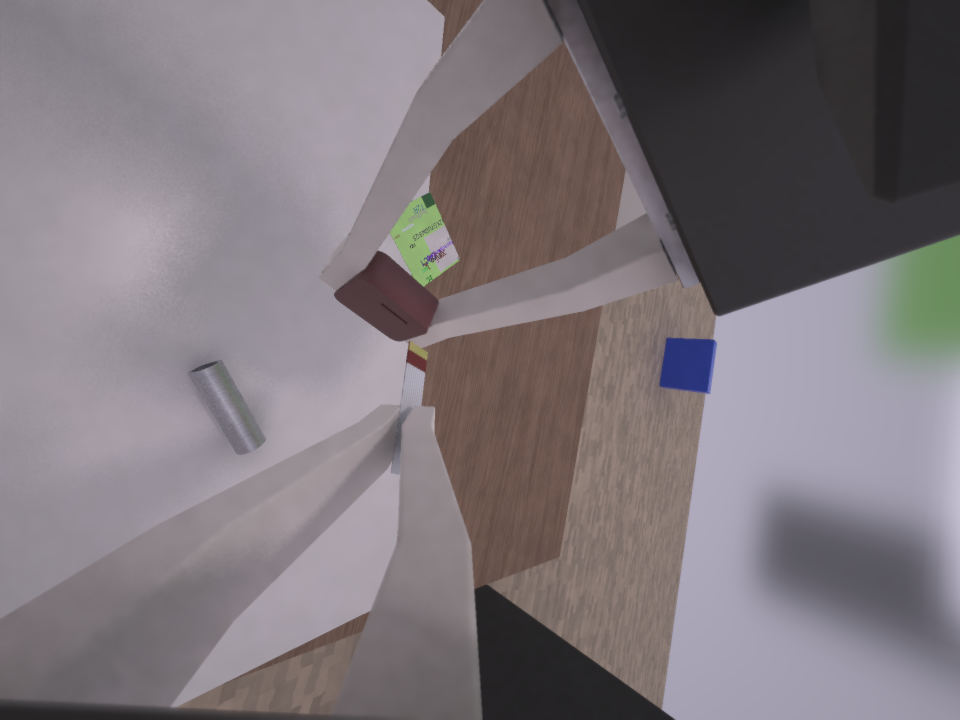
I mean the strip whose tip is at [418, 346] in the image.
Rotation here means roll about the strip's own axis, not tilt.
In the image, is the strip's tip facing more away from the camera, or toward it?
away
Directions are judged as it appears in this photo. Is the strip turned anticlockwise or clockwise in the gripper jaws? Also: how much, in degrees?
28° anticlockwise
